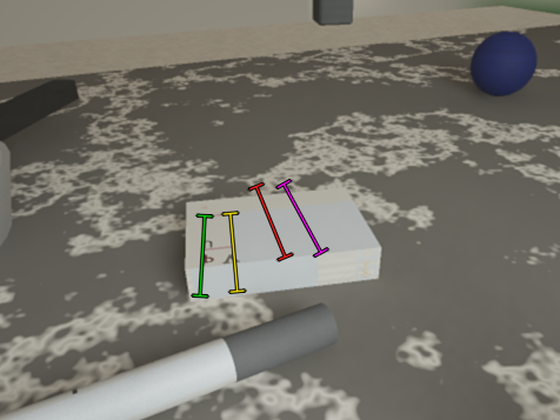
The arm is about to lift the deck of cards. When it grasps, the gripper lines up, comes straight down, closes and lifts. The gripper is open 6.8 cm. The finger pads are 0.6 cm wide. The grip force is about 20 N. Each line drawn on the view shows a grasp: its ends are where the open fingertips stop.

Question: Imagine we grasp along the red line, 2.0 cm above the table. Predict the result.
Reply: The fingers miss it, and close on air.
